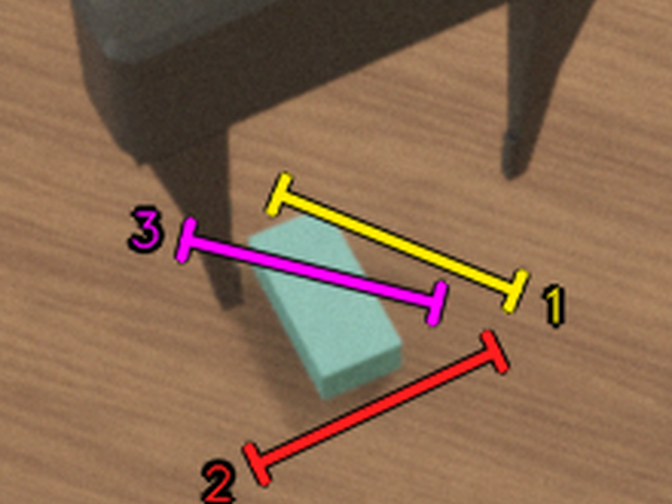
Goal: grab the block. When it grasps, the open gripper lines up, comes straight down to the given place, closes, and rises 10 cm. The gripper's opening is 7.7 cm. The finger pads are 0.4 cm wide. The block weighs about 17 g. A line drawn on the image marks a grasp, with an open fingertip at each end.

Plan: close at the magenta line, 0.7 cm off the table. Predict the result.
It's held firmly, and lifts cleanly.
